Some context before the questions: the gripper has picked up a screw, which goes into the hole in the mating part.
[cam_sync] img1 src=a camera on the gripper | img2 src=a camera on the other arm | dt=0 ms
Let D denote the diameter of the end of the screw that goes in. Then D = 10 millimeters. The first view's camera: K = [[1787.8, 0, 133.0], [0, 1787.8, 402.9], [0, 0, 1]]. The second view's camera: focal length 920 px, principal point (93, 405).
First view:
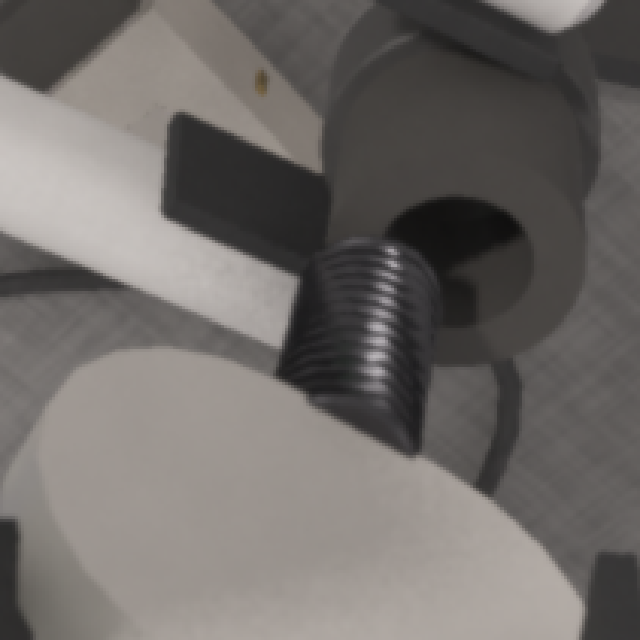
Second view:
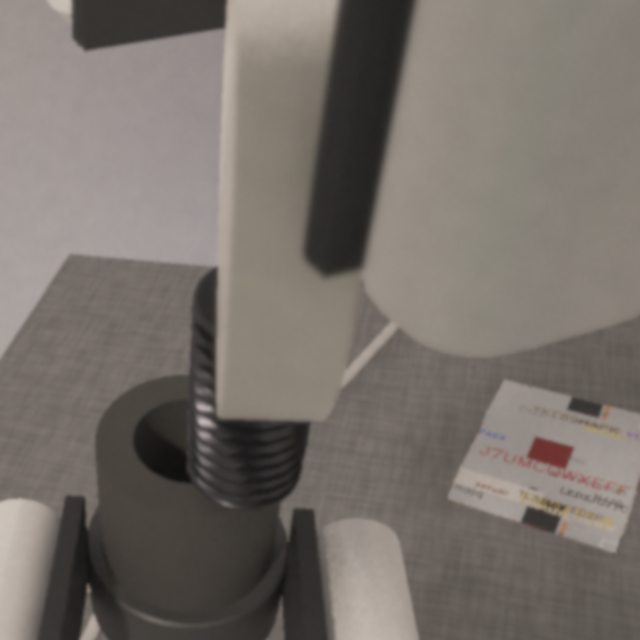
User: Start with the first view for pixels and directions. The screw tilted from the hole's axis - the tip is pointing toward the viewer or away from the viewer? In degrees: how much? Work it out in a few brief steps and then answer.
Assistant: If it were straight, the screw would be seen about 34° from end-on
It's seen about 32° from end-on
Its rear end leans 34 - 32 = 2° toward the viewer, so its tip points away from the viewer
=> away, 2°

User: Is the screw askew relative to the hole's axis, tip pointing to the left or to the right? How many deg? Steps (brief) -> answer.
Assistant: Tip at (369, 294)
30 mm back along its center line: (310, 580)
If it were straight, that would be at (338, 600)
The difference has a component of 28.6 px to the left
At about 18.29 px/mm, that's 28.6 / 18.29 = 1.6 mm
Its rear end leans asin(1.6 / 30) = 3° that way, so its tip points to the right
=> right, 3°

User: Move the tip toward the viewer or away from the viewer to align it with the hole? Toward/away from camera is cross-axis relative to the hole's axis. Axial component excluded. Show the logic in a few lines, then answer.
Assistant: The first view: tip at (369, 294), hole at (454, 263)
The second view: tip at (244, 467), hole at (190, 439)
Let g be the gap along the axis, d the offset away from the first view's camera, and s the offset to the right in the first view
s ≈ -5.5 mm
In the first view it looks 2.2 mm out along the axis: 0.55 g + 0.84 d + 0.03 s = 2.2
In the second view it looks 4.7 mm across the axis (right is positive): 0.88 d - 0.47 s = 4.7
Solving: g = 0.6 mm, d = 2.4 mm
=> toward

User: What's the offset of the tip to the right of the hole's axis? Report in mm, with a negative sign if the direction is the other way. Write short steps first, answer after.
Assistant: Tip at (369, 294), hole at (454, 263)
Gap along the axis ≈ 0.8 mm
Pushed straight in, it lands at (370, 287)
Its miss has a component of 81.8 px to the left
Scale that way ≈ 14.9 px/mm
Offset = 81.8 / 14.9 = 5.5 mm
=> -5.5
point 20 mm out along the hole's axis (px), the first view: (447, 450)
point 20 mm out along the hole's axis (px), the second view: (199, 256)
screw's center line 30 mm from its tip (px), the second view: (273, 169)
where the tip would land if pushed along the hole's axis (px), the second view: (243, 473)

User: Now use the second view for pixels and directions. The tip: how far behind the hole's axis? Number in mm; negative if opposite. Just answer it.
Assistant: -3.5
